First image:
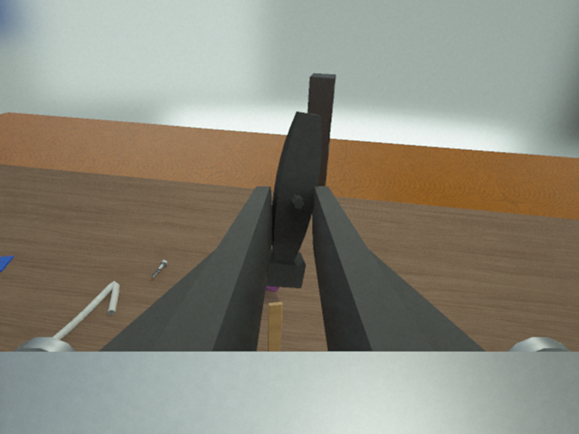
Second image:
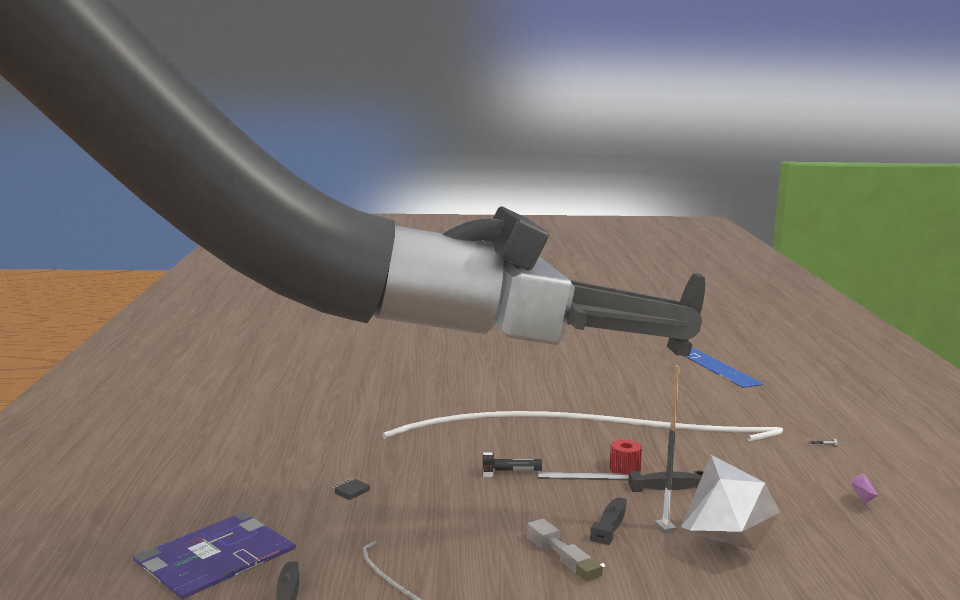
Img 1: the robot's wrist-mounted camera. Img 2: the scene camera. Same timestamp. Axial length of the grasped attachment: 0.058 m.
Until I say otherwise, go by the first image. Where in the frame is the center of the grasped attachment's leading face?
(278, 279)
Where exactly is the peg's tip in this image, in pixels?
(275, 303)
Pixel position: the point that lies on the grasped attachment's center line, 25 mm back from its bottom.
(290, 213)
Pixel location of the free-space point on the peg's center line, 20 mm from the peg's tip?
(277, 257)
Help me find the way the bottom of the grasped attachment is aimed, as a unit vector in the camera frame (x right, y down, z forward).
[-0.17, 0.94, 0.30]
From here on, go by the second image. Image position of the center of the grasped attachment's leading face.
(678, 351)
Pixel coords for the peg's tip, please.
(677, 366)
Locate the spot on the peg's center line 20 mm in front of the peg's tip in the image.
(679, 339)
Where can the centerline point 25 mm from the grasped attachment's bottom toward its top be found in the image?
(686, 318)
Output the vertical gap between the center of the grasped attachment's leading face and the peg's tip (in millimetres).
11.4
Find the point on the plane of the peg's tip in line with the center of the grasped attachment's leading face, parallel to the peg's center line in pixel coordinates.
(676, 366)
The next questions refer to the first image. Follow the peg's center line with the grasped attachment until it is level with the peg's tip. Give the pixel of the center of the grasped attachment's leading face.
(277, 304)
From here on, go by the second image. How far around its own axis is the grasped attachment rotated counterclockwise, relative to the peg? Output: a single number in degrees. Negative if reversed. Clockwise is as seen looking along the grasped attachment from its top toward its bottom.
-2
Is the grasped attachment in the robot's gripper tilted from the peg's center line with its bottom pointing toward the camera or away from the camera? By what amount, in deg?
3° away
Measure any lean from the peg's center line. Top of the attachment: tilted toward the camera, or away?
Toward
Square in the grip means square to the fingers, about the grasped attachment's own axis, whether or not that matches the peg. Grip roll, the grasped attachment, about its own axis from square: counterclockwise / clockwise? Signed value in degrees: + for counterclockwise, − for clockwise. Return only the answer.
+9
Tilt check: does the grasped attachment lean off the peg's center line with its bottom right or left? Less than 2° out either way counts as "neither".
left
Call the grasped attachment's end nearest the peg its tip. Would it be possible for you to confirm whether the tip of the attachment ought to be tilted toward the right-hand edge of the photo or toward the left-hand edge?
It ought to be tilted toward the right-hand edge.
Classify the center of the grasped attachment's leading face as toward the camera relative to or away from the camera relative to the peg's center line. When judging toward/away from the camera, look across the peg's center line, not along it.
toward
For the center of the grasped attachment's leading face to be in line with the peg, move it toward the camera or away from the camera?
away
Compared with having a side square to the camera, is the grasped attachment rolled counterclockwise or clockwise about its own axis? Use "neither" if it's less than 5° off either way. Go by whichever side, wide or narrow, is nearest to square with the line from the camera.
counterclockwise
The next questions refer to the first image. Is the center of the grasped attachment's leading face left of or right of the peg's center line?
right
